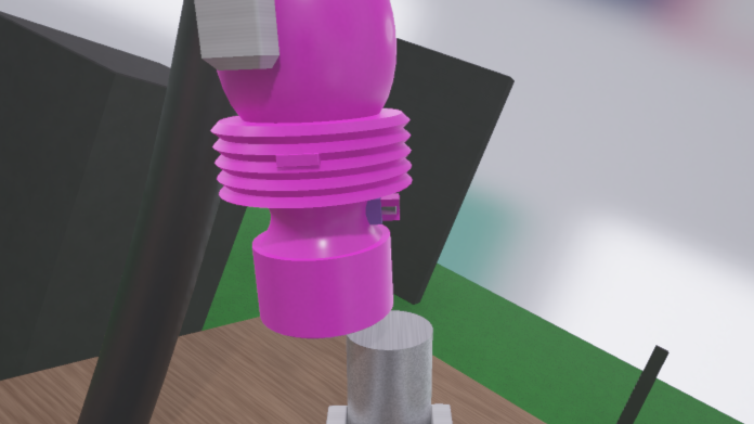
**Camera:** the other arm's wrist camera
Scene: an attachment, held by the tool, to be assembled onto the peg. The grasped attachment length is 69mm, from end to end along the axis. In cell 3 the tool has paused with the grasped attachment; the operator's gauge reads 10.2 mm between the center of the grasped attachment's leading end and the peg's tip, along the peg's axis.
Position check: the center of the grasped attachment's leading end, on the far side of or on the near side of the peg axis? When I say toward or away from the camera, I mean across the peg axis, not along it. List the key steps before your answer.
Leading end at (327, 306), peg at (389, 328)
Gap along the axis ≈ 10.2 mm
Pushed straight on, it lands at (329, 349)
Its miss has a component of 18.5 px to the near side
Scale that way ≈ 2.04 px/mm
Offset = 18.5 / 2.04 = 9.1 mm
=> near side
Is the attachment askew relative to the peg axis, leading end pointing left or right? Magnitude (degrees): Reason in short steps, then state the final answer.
Leading end at (327, 306)
50 mm back along its center line: (308, 70)
If it were straight, that would be at (320, 69)
The difference has a component of 11.7 px left
At about 5.18 px/mm, that's 11.7 / 5.18 = 2.3 mm
Its back end leans asin(2.3 / 50) = 3° that way, so its leading end points right
=> right, 3°
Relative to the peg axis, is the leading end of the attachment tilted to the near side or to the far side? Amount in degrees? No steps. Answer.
far side, 1°
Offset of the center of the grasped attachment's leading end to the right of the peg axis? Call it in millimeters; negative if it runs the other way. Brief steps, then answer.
Leading end at (327, 306), peg at (389, 328)
Gap along the axis ≈ 10.2 mm
Pushed straight on, it lands at (329, 349)
Its miss has a component of 60.6 px left
Scale that way ≈ 4.34 px/mm
Offset = 60.6 / 4.34 = 14.0 mm
=> -14.0
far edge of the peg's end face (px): (387, 310)
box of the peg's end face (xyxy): [345, 310, 432, 349]
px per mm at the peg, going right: 4.2
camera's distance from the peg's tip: 13.3 cm
